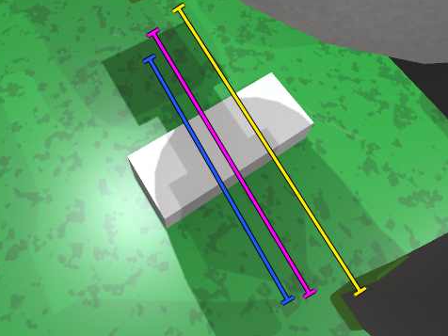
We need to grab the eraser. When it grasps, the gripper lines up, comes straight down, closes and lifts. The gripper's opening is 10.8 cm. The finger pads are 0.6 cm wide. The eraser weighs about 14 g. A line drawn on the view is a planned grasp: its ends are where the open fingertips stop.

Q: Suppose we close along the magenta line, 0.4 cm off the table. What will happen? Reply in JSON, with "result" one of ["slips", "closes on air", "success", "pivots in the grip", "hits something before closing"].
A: {"result": "success"}
